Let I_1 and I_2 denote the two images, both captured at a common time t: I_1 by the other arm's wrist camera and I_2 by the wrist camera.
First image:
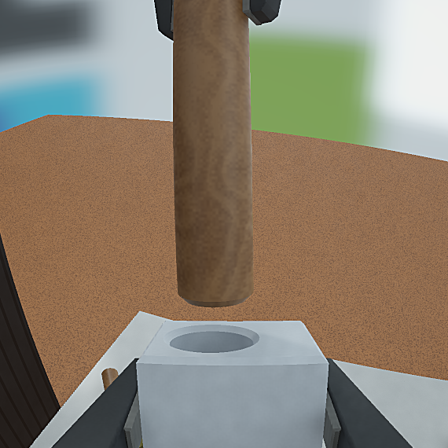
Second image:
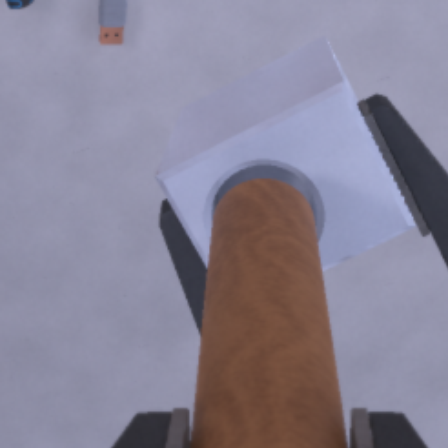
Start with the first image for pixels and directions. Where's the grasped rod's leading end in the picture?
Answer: (215, 298)

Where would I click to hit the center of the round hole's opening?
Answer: (211, 337)

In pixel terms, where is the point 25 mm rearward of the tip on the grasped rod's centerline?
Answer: (213, 202)

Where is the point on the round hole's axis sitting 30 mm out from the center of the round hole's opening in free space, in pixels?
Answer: (210, 220)

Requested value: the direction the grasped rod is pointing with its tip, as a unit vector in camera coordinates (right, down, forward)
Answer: [0.02, 0.99, 0.12]

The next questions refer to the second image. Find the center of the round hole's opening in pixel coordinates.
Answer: (264, 217)

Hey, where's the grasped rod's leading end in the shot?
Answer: (263, 222)

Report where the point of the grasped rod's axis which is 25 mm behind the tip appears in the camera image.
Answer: (264, 280)

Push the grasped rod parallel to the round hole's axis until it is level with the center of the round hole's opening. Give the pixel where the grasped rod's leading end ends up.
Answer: (263, 206)

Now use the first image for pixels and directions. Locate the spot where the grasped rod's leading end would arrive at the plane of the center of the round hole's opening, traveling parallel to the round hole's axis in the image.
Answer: (216, 334)

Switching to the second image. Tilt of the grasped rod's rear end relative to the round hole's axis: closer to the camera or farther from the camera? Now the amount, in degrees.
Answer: 4° farther

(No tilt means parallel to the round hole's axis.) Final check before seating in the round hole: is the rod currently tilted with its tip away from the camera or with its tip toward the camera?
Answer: It is tilted with its tip 4° toward the camera.

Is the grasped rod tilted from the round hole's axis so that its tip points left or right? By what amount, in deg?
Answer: 1° left

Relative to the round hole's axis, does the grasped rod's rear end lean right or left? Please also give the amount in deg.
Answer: 1° right

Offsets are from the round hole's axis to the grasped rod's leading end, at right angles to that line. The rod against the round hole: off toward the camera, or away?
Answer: toward the camera

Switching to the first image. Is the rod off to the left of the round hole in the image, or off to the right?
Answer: It's off to the right.
